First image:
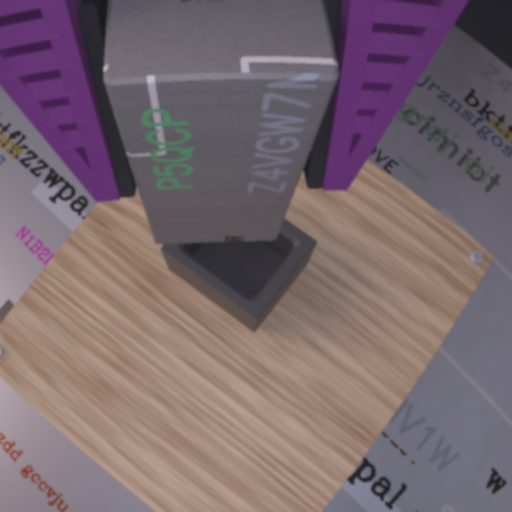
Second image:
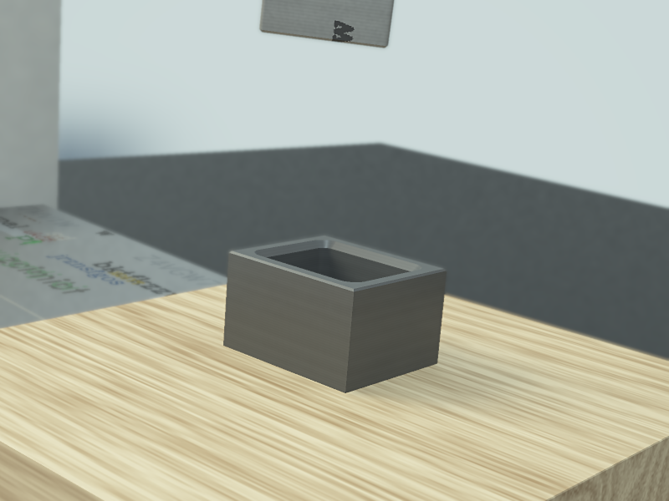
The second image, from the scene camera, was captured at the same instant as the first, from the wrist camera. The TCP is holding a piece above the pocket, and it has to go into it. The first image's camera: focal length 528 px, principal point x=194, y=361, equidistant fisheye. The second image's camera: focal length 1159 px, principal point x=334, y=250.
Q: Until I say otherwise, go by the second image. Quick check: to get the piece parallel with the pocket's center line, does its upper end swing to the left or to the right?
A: left
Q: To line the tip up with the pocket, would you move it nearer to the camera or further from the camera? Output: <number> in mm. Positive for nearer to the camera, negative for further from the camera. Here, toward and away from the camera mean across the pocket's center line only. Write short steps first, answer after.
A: The second image: tip at x=325, y=36, pocket at x=337, y=259
The first image: tip at x=213, y=198, pocket at x=239, y=243
Let g be the gap along the axis, d the offset away from the second image's camera, and s the offset to the right in the second image
s ≈ -5.6 mm
In the second image it looks 40.5 mm out along the axis: 0.97 g + 0.24 d = 40.5
In the first image it looks 8.5 mm out along the axis: 0.35 g + 0.93 d + 0.09 s = 8.5
Solving: g = 43.4 mm, d = -6.7 mm
Final answer: -6.7
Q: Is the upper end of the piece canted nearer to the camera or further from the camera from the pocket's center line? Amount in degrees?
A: nearer, 2 degrees
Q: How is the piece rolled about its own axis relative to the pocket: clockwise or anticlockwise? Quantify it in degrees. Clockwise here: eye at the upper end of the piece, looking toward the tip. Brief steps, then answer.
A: Across its tip, its midline runs from x=265, y=28 to x=385, y=44
Matched to the pocket, that would run from x=283, y=27 to x=370, y=45
So it's rolled about 40° anticlockwise
Final answer: anticlockwise, 40 degrees
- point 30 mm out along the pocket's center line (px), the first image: x=239, y=196
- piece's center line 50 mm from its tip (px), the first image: x=217, y=19
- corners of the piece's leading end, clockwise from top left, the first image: x=155, y=162, x=267, y=158, x=274, y=239, x=156, y=242
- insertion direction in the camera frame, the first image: [0.07, 0.13, 0.99]
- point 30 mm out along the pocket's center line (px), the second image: x=350, y=107
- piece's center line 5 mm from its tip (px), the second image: x=328, y=8
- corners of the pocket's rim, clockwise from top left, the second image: x=257, y=252, x=325, y=240, x=419, y=266, x=352, y=281
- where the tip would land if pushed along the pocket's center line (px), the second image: x=308, y=265
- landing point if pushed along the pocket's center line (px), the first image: x=220, y=267
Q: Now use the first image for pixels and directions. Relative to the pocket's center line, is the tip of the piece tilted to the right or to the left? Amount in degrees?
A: left, 3 degrees
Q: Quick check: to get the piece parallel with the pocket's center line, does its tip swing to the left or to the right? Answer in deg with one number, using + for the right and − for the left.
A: 3
